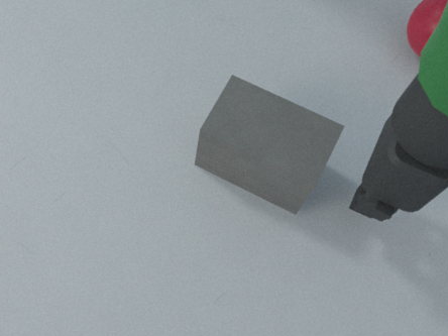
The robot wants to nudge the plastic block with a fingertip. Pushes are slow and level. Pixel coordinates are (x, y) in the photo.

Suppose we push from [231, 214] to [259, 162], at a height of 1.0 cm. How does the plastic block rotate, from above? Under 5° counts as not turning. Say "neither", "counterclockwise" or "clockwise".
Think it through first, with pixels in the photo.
In the photo, it goes mostly up.
The center of mass is at [264, 146]. Projected to the push's height, it's at [260, 158].
The push's line passes through the center of mass.
Pushing up, through the center of mass, slides it with almost no turn.
Answer: neither
